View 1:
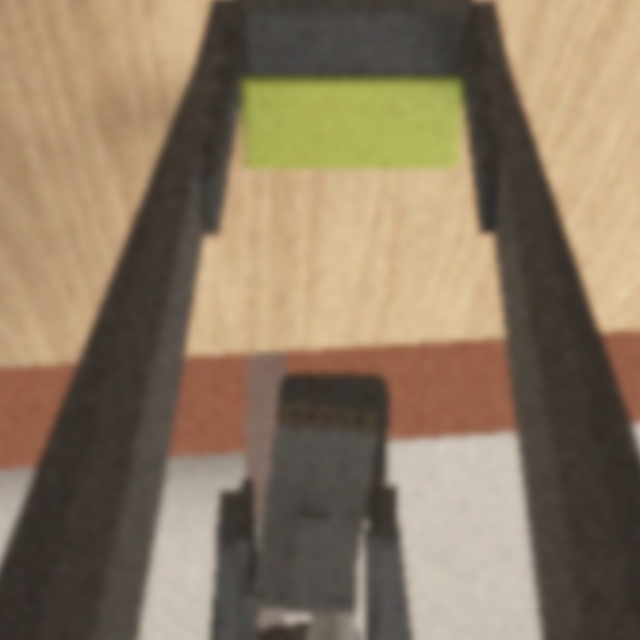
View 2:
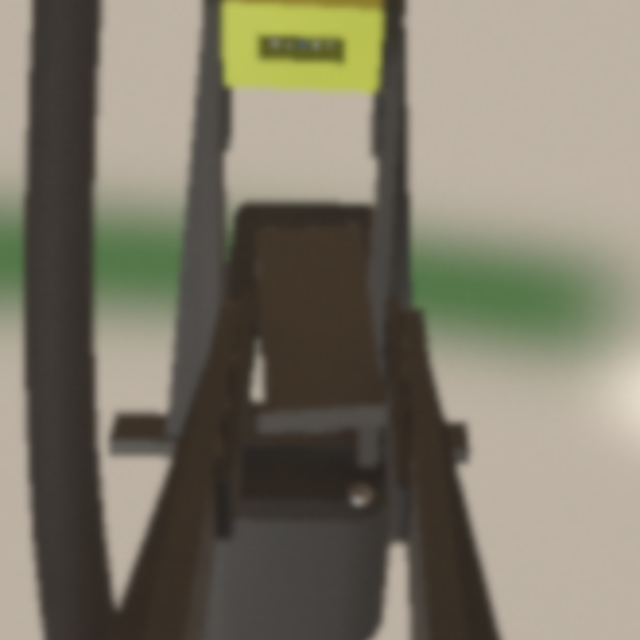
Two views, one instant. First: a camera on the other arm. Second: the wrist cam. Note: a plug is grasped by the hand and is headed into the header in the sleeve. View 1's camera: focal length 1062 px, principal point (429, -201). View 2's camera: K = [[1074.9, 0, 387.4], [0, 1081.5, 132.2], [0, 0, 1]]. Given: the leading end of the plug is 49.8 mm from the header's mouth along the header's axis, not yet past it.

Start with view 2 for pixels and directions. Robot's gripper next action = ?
Swing the plug's back end 7° to the left and 10° toward the viewer, pivoting on its leading end. Move the plug 2.9 mm to the left. Then push it straight in.
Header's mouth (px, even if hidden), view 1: (352, 129)
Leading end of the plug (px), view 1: (327, 417)
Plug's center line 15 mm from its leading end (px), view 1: (314, 508)
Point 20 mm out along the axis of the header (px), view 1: (349, 250)
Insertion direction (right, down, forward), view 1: [0.04, -0.96, -0.27]
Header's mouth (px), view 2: (302, 49)
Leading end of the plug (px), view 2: (307, 236)
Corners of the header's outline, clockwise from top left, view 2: (258, 34), (346, 38), (345, 63), (258, 59)
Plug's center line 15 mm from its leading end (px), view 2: (315, 323)
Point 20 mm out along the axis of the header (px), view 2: (297, 113)
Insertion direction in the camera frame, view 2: [-0.02, -0.61, 0.79]
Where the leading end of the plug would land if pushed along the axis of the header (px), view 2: (317, 50)
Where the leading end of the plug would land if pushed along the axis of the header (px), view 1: (331, 129)
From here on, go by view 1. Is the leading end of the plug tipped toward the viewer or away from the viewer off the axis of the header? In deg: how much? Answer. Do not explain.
10° away
